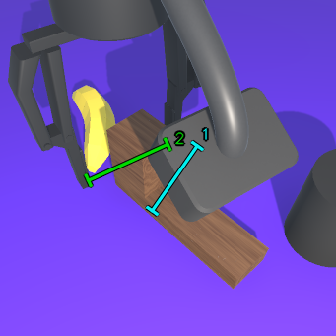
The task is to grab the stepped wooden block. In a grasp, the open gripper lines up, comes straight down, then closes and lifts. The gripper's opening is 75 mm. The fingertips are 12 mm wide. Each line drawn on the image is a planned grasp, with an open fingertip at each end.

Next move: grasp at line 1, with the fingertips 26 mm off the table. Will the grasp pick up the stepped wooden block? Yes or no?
No
